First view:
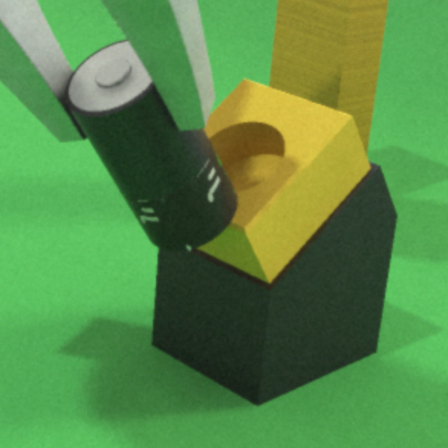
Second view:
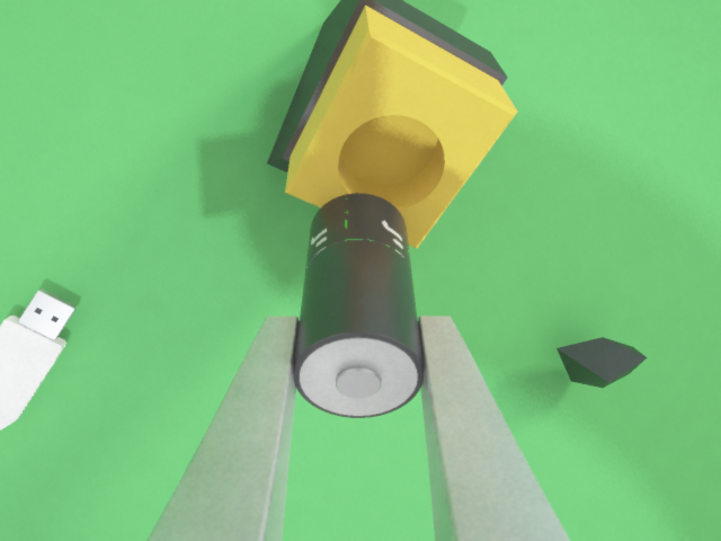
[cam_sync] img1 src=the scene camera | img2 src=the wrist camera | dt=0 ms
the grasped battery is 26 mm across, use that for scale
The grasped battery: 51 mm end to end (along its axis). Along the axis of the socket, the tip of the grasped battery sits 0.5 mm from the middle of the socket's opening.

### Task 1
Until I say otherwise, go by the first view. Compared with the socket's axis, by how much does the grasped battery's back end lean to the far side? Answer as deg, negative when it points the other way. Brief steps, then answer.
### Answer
Tip at [191, 214]
50 mm back along its center line: [114, 75]
If it were straight, that would be at [119, 74]
The difference has a component of 1.7 px to the far side
At about 2.52 px/mm, that's 1.7 / 2.52 = 0.7 mm
Its back end leans asin(0.7 / 50) = 1° that way, so its tip points to the near side
=> 1
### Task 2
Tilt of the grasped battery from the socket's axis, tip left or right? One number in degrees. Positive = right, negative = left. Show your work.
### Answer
Tip at [191, 214]
50 mm back along its center line: [114, 75]
If it were straight, that would be at [119, 74]
The difference has a component of 5.0 px left
At about 4.28 px/mm, that's 5.0 / 4.28 = 1.2 mm
Its back end leans asin(1.2 / 50) = 1° that way, so its tip points right
=> 1
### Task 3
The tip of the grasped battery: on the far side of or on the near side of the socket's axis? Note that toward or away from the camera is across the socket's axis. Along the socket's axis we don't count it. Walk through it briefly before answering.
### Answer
The first view: tip at [191, 214], socket at [238, 157]
The second view: tip at [358, 233], socket at [391, 165]
Let g be the gap along the axis, d the offset away from the first view's camera, and s the offset to the right in the first view
s ≈ -17.6 mm
In the first view it looks -8.4 mm out along the axis: 0.75 g + 0.66 d + 0.02 s = -8.4
In the second view it looks 16.4 mm out along the axis: 0.48 g - 0.81 d - 0.33 s = 16.4
Solving: g = 0.5 mm, d = -12.8 mm
=> Near side
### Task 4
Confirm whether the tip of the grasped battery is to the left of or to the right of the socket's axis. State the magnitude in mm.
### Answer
17.6 mm left
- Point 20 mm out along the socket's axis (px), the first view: [213, 103]
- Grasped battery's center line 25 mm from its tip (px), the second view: [358, 295]
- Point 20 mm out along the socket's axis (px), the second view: [398, 209]
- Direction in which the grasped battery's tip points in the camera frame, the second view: [0.00, -0.62, 0.78]
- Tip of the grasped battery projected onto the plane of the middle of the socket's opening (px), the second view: [358, 232]
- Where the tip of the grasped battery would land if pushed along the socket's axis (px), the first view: [192, 215]
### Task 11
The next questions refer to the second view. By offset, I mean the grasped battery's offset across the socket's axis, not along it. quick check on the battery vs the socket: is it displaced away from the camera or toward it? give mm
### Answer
away from the camera, 19.2 mm
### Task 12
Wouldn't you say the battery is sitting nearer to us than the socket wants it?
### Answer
No
